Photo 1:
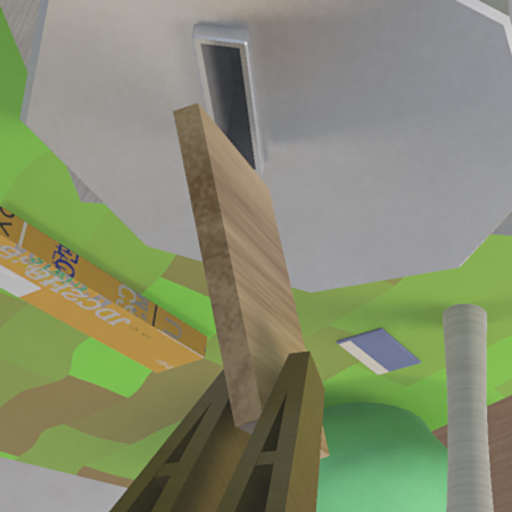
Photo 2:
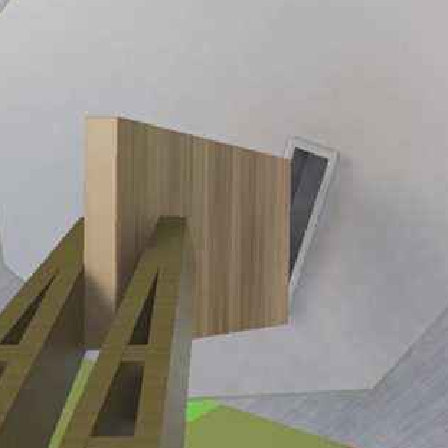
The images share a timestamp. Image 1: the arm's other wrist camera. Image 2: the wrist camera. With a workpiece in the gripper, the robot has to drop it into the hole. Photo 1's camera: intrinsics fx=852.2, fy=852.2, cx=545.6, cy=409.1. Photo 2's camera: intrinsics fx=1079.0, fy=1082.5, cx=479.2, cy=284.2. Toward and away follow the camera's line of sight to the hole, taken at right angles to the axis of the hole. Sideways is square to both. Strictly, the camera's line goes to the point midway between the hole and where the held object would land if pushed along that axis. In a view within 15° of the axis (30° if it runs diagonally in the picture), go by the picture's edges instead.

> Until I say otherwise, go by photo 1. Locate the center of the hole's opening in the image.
(230, 111)
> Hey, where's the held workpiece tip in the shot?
(224, 152)
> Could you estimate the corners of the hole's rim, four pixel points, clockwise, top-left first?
(200, 43), (239, 47), (255, 169), (222, 166)
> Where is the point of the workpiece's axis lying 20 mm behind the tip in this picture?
(243, 241)
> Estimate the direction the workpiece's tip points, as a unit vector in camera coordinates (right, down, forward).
[-0.28, -0.92, 0.27]
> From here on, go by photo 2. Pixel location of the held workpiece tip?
(277, 241)
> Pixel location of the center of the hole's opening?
(287, 231)
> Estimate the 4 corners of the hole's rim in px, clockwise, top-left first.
(295, 146), (329, 158), (279, 313), (246, 302)
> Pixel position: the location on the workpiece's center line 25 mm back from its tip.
(219, 239)
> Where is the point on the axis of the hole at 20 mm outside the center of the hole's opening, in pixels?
(267, 251)
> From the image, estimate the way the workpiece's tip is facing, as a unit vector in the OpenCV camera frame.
[0.19, -0.02, 0.98]
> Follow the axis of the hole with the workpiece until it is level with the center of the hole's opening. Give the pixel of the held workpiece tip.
(287, 231)
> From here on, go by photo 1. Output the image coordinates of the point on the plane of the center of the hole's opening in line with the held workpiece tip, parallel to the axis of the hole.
(230, 111)
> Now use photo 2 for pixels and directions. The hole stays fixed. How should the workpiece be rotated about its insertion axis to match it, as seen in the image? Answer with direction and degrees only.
clockwise 19.5 degrees
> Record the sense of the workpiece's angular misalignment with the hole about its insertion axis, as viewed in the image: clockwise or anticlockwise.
anticlockwise
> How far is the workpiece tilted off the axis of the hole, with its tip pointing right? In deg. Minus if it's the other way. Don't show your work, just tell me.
11.2
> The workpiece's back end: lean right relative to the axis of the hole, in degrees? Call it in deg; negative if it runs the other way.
-11.2
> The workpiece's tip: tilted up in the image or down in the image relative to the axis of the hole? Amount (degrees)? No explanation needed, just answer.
11.5° down
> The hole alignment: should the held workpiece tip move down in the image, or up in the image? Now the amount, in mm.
0.0 mm
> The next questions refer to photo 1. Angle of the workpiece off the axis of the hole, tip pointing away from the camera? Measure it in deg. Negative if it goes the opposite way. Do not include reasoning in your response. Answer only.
-4.1
